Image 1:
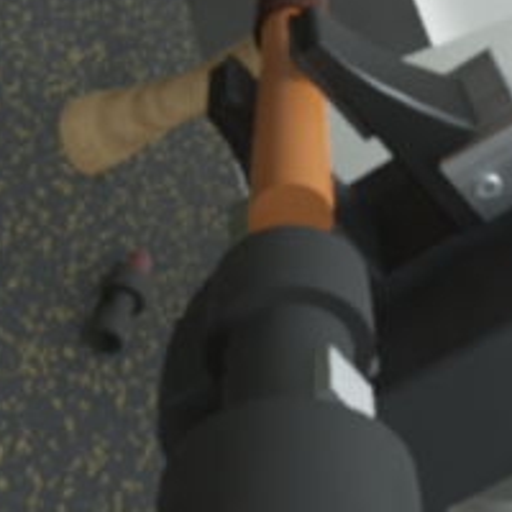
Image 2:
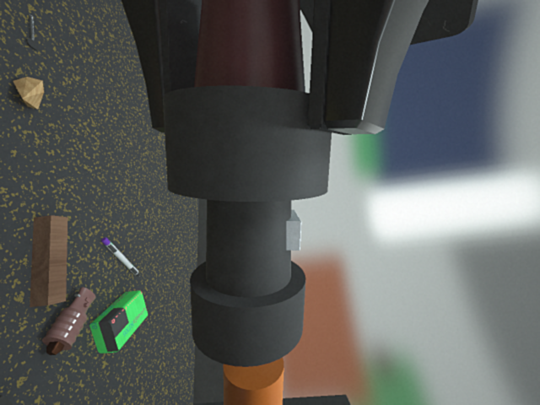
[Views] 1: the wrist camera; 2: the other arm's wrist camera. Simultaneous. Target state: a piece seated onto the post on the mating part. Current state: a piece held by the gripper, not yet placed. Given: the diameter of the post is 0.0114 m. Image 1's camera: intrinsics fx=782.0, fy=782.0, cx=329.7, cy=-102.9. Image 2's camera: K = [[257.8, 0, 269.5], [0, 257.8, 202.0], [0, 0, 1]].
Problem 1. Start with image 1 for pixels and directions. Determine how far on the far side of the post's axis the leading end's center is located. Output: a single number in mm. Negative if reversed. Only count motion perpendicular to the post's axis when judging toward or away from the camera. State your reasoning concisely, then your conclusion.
Image 1: leading end at (290, 285), post at (290, 218)
Image 2: leading end at (248, 323), post at (253, 362)
Let g be the gap along the axis, d the offset away from image 1's camera, and s the offset to the right in image 1
s ≈ 0.0 mm
In image 1 it looks 7.6 mm out along the axis: 0.66 g + 0.75 d = 7.6
In image 2 it looks 5.8 mm out along the axis: 0.72 g - 0.56 d - 0.41 s = 5.8
Solving: g = 9.5 mm, d = 1.8 mm
Answer: +1.8
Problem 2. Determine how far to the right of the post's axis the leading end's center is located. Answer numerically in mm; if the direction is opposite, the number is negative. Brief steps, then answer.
Leading end at (290, 285), post at (290, 218)
Gap along the axis ≈ 9.4 mm
Pushed straight on, it lands at (290, 230)
Its miss has a component of 0.2 px to the left
Scale that way ≈ 7.48 px/mm
Offset = 0.2 / 7.48 = 0.0 mm
Answer: 0.0
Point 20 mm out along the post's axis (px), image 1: (290, 348)
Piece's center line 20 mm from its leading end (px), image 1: (289, 445)
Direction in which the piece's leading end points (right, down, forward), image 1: [-0.04, -0.32, 0.95]
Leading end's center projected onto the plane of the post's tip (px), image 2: (247, 368)
